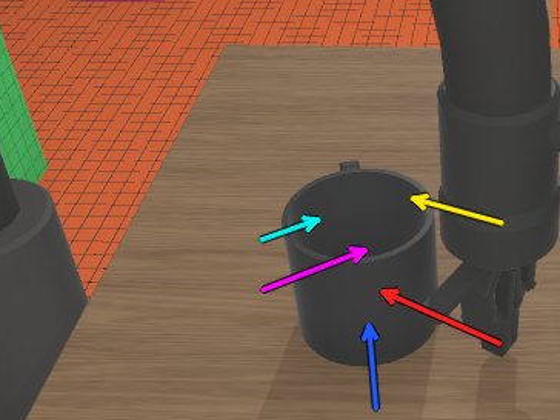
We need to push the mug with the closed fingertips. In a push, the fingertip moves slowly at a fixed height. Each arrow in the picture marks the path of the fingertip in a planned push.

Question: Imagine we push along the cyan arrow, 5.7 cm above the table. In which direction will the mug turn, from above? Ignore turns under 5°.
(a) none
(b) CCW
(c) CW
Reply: c
